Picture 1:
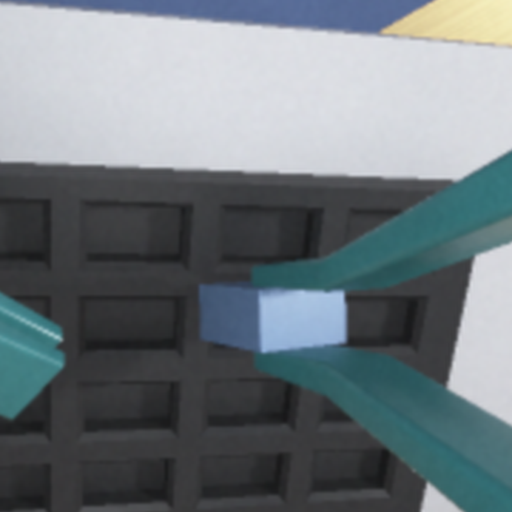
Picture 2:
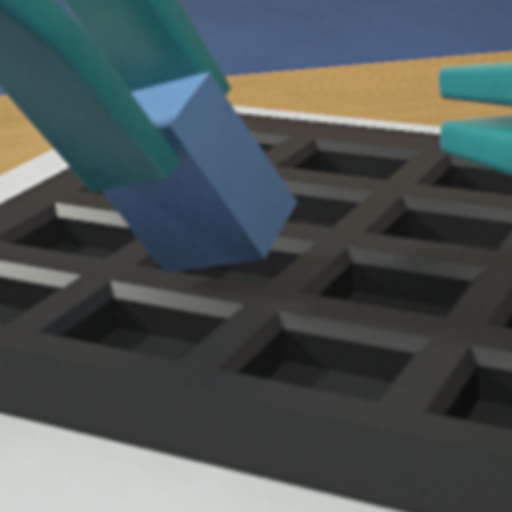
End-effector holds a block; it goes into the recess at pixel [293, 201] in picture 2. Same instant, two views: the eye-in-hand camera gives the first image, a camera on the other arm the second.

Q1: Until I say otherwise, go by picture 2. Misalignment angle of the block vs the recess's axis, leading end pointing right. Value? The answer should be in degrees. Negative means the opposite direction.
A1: +26

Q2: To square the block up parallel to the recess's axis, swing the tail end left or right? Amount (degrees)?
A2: 26° right

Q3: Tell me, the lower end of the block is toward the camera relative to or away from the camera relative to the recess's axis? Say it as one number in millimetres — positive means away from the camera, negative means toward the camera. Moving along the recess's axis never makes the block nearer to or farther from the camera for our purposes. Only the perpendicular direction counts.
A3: -35.7

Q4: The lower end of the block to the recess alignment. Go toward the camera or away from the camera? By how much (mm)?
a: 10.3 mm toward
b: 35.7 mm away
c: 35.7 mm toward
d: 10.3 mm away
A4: b

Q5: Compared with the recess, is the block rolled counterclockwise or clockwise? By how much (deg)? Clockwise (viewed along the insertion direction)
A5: 0°

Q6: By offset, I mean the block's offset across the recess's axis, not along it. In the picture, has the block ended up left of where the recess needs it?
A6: Yes

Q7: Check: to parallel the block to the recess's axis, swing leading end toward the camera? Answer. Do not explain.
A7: yes

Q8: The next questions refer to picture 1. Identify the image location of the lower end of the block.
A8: (239, 308)

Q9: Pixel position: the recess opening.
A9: (251, 407)

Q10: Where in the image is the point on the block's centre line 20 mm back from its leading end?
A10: (279, 313)

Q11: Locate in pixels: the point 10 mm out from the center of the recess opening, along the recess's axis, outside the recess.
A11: (258, 426)

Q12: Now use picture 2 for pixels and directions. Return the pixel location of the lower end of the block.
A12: (231, 237)

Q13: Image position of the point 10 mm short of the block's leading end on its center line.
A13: (202, 198)

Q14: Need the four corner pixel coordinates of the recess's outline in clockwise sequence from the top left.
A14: (224, 208), (262, 181), (361, 194), (328, 222)

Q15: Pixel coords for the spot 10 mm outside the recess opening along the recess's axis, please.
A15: (290, 158)

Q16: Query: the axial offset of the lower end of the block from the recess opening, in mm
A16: 9.1

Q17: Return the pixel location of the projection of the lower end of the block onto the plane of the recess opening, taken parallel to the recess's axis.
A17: (235, 282)

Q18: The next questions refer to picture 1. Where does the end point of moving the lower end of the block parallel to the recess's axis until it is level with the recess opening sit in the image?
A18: (233, 295)

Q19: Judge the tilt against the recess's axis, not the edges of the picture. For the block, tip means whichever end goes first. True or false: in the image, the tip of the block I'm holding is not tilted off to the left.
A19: False

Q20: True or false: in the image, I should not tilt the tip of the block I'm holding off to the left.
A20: True
